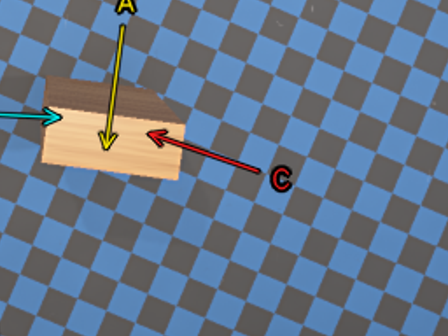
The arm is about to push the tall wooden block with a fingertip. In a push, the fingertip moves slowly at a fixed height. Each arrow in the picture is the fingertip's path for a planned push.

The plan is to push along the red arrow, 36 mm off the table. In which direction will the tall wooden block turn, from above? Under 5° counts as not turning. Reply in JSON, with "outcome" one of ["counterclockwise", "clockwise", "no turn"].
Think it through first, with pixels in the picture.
The push goes from (258, 171) to (149, 133).
In the picture, it goes mostly left.
The center of mass is at (104, 121).
The push's line passes through the center of mass.
Pushing left, through the center of mass, slides it with almost no turn.
Answer: {"outcome": "no turn"}
